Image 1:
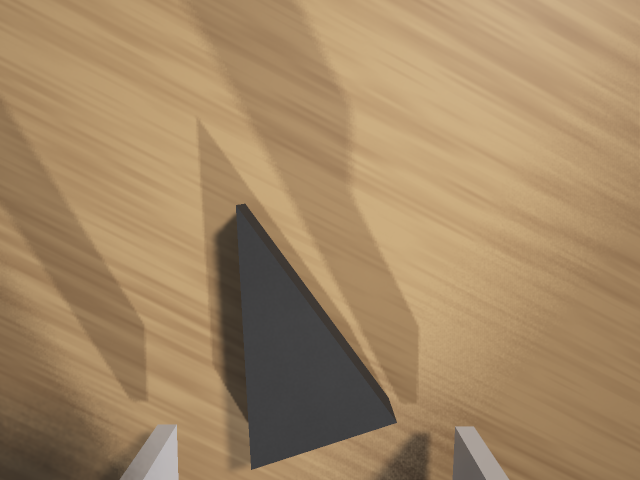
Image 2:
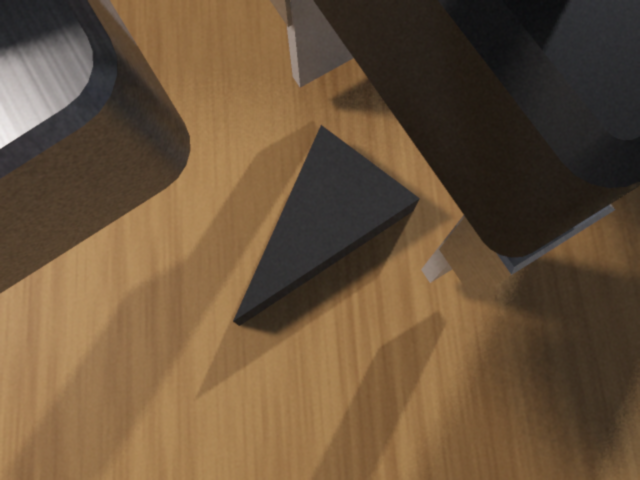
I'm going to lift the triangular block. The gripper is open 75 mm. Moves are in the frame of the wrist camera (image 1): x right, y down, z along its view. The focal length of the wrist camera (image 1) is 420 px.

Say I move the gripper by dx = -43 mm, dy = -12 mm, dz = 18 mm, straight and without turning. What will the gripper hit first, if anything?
The triangular block

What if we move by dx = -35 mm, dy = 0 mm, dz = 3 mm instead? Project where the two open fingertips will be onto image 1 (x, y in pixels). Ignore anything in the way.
(58, 456) and (324, 458)
